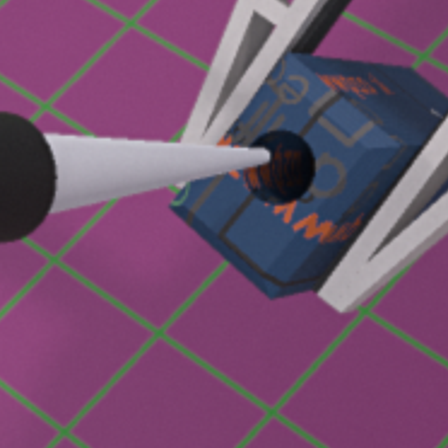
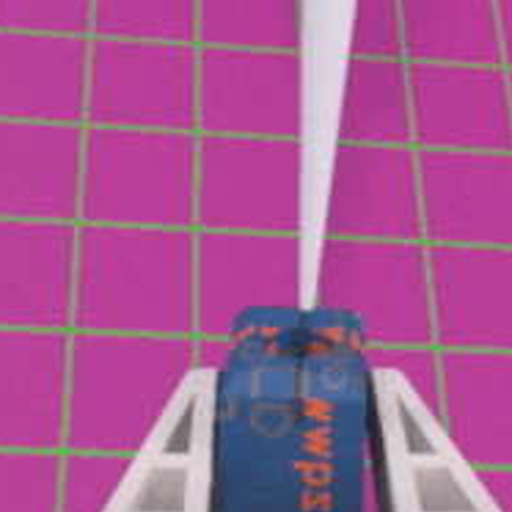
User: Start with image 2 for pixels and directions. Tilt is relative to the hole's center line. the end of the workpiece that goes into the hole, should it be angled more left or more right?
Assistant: right
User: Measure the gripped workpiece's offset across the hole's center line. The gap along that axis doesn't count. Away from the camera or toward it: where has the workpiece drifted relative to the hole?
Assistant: Toward it
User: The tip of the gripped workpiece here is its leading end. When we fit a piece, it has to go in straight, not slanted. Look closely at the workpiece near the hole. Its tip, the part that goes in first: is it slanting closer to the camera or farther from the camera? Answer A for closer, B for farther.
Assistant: A
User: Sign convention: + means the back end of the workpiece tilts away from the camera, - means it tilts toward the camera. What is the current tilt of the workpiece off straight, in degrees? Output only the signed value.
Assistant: +4
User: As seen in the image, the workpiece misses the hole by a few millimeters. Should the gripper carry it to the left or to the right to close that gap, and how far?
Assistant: To the left, 0.8 mm
